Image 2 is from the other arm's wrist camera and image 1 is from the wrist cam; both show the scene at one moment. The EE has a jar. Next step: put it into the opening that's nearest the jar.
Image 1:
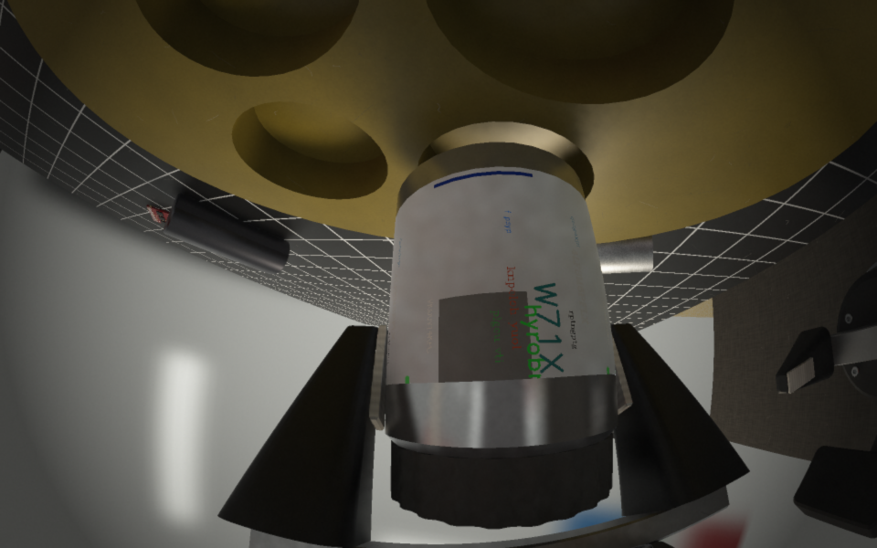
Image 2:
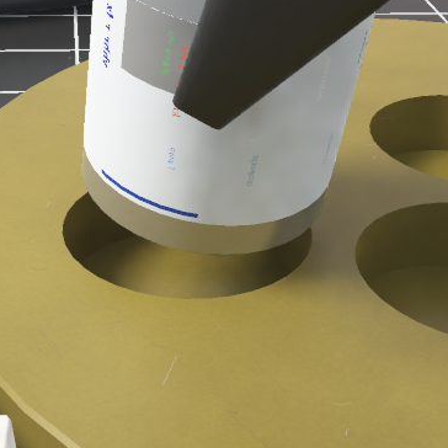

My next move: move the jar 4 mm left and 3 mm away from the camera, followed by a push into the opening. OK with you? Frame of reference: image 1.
No. That move goes the wrong way. Tilt the jar's rear end 8 degrees left and 5 degrees away from the camera, pivoting on its leading end. Shift the jar 4 mm right and 3 mm away from the camera. Then slide it straight in.
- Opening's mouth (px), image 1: (505, 182)
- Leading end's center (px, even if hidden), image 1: (490, 202)
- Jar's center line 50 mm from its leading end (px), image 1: (501, 390)
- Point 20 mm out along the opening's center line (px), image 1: (501, 244)
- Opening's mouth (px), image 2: (187, 227)
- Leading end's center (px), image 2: (202, 181)
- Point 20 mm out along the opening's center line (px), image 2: (190, 142)
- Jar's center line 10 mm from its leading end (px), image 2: (209, 142)
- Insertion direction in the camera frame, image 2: [-0.03, 0.84, 0.54]
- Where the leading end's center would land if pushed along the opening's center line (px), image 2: (201, 218)
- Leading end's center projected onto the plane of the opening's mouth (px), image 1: (492, 176)
